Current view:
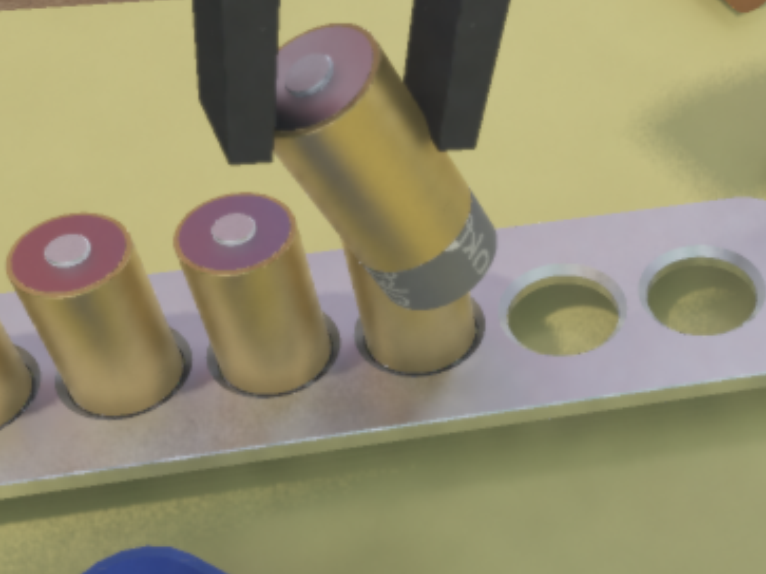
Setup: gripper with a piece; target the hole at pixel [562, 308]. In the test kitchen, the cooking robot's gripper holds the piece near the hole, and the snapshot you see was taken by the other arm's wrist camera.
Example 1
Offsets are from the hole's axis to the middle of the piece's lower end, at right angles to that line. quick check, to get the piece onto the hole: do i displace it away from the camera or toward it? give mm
away from the camera, 23.4 mm

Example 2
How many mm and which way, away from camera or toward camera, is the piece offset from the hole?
23.4 mm toward the camera.

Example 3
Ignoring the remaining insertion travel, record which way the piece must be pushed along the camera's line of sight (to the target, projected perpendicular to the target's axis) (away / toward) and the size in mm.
Away, 23.4 mm

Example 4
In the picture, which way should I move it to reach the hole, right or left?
right

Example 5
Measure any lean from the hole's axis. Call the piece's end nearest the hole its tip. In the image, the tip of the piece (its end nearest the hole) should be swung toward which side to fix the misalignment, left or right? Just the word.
left

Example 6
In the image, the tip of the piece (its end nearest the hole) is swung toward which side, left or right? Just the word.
right

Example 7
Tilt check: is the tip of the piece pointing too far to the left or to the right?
right

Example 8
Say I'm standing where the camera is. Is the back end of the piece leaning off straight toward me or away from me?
Toward

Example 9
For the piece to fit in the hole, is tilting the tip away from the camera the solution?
No
